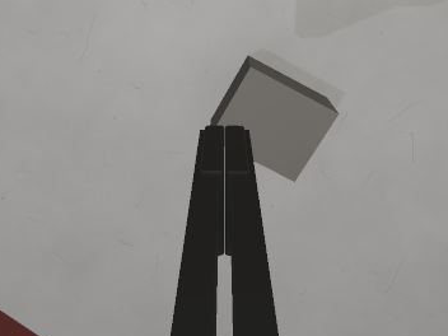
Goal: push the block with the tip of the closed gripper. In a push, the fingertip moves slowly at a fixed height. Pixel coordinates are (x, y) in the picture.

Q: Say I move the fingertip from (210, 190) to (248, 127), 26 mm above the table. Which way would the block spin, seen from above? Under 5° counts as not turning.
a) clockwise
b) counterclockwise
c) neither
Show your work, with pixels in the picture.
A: In the picture, it goes mostly up.
The center of mass is at (270, 116). Projected to the push's height, it's at (272, 123).
The push's line passes left of the center of mass.
Pushing up, left of the center of mass, turns it clockwise.
Answer: a
